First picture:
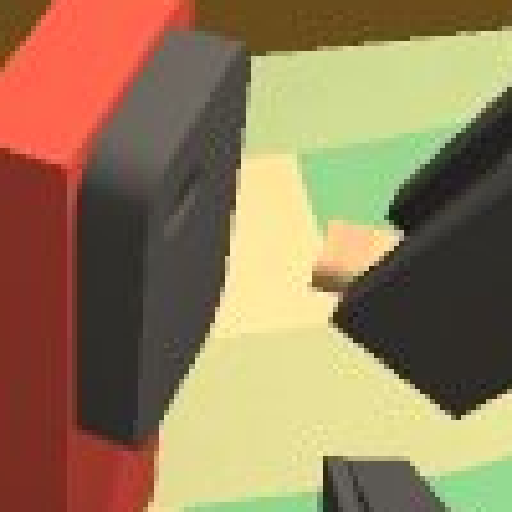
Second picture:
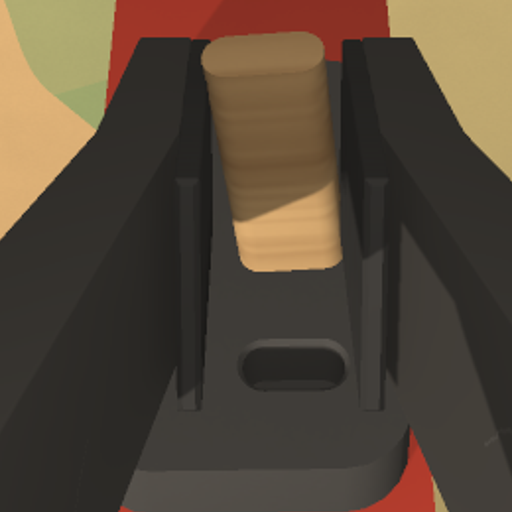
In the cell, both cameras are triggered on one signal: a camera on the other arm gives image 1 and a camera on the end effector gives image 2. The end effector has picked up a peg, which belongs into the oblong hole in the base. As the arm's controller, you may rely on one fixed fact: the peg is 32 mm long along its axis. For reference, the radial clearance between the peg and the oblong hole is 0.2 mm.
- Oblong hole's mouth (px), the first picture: (184, 198)
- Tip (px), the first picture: (321, 253)
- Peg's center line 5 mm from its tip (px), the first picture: (359, 262)
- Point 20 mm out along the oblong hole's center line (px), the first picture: (328, 242)
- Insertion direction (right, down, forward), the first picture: [-0.89, -0.33, 0.30]
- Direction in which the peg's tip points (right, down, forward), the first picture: [-0.93, -0.28, 0.26]
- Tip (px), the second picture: (292, 249)
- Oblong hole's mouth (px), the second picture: (293, 364)
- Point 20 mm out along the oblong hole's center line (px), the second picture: (291, 264)
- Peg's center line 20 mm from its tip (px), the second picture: (274, 132)
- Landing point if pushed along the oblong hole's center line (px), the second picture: (294, 348)
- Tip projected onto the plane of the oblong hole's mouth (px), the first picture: (183, 210)
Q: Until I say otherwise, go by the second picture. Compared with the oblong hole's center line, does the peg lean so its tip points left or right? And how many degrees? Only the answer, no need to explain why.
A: 4.3° right
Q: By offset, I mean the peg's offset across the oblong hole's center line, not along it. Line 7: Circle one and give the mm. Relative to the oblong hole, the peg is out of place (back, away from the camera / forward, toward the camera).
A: Back, away from the camera, 2.1 mm
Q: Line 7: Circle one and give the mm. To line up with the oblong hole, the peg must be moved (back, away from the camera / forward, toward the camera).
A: Forward, toward the camera, 2.1 mm
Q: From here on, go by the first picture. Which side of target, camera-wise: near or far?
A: Far.
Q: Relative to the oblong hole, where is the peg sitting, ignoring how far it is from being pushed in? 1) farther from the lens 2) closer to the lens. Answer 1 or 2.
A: 1
